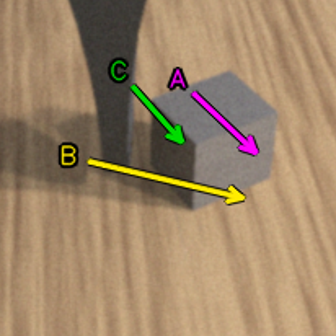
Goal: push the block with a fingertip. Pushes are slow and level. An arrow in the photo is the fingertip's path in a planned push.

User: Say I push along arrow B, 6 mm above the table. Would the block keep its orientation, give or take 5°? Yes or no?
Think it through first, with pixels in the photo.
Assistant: The push goes from [90, 161] to [242, 197].
In the photo, it goes mostly right.
The center of mass is at [211, 139]. Projected to the push's height, it's at [210, 156].
The push's line passes below the center of mass.
Pushing right, below the center of mass, turns it counterclockwise.
Answer: No
